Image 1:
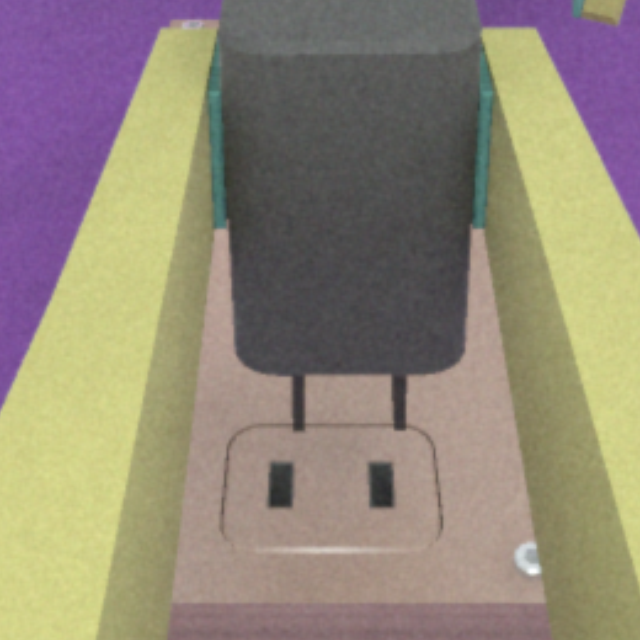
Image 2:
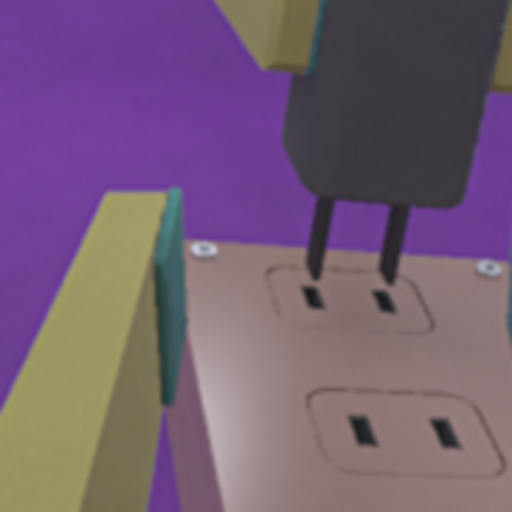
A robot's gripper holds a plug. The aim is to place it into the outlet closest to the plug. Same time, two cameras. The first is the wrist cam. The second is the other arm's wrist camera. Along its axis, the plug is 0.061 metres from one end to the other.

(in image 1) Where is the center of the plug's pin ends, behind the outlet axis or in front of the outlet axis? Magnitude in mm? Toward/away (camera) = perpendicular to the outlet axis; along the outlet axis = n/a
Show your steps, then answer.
Image 1: tip at (348, 415), outlet at (331, 484)
Image 2: tip at (349, 276), outlet at (348, 299)
Let g be the gap along the axis, d the offset away from image 1's camera, and s the offset to the right in image 1
s ≈ 2.2 mm
In image 1 it looks 8.3 mm out along the axis: 0.71 g + 0.7 d - 0.01 s = 8.3
In image 2 it looks 3.8 mm out along the axis: 0.89 g - 0.44 d - 0.13 s = 3.8
Solving: g = 7.0 mm, d = 4.8 mm
=> 4.8 mm behind

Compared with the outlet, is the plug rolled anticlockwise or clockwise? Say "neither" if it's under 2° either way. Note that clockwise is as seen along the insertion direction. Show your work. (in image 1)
Across its tip, its midline runs from (293, 415) to (404, 414)
Matched to the outlet, that would run from (293, 415) to (404, 414)
So it's rolled about 0°
=> neither

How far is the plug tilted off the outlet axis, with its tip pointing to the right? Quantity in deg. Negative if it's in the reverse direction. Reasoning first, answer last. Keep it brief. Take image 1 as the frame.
Tip at (348, 415)
50 mm back along its center line: (348, 75)
If it were straight, that would be at (352, 66)
The difference has a component of 3.7 px to the left
At about 9.01 px/mm, that's 3.7 / 9.01 = 0.4 mm
Its tail end leans asin(0.4 / 50) = 0° that way
=> 0

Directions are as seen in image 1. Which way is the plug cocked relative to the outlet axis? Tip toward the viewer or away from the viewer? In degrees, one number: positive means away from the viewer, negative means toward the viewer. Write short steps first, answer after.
If it were straight, the plug would be seen about 48° from end-on
It's seen about 46° from end-on
Its tail end leans 48 - 46 = 2° toward the viewer, so its tip points away from the viewer
=> +2
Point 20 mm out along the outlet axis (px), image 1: (331, 358)
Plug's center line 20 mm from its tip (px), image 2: (370, 164)
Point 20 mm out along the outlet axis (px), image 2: (370, 194)
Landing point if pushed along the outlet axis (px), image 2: (341, 312)
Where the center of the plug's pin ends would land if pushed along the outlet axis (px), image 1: (348, 456)

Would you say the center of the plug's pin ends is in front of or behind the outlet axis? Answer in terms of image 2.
In front
